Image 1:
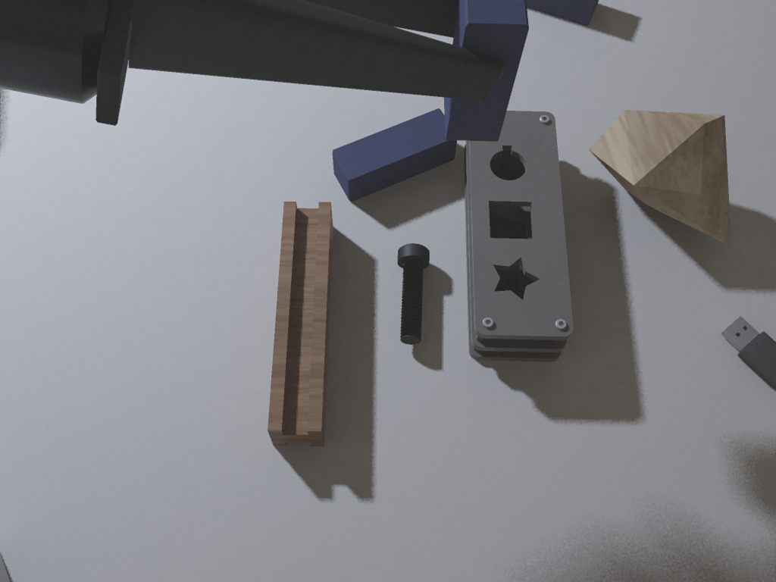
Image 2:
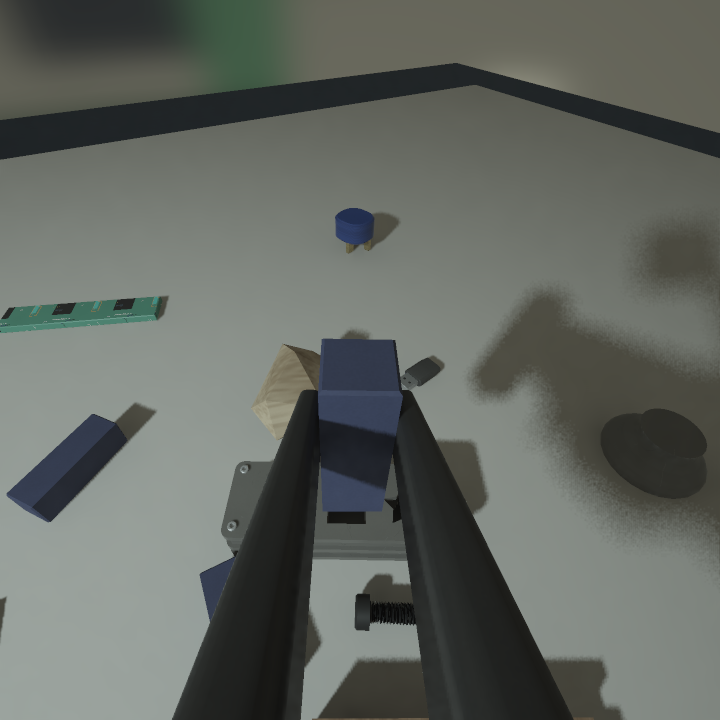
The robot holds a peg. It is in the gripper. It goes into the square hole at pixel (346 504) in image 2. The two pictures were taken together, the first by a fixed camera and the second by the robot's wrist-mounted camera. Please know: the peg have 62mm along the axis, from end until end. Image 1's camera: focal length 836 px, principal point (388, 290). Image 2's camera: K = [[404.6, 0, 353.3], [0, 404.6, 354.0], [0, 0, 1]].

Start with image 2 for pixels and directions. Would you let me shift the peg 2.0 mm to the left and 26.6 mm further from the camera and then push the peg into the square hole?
Yes. It's already straight, so go ahead.
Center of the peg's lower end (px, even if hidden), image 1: (470, 120)
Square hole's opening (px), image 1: (511, 219)
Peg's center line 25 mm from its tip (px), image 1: (479, 77)
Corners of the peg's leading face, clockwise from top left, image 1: (445, 101), (492, 102), (495, 140), (447, 139)
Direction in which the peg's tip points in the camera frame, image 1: [-0.04, 0.43, 0.90]
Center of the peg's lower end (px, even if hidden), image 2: (351, 485)
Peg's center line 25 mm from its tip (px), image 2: (354, 445)
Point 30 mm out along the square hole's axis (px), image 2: (347, 477)
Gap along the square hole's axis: 74.8 mm
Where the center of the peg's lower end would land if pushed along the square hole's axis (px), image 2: (349, 557)
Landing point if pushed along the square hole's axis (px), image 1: (454, 222)
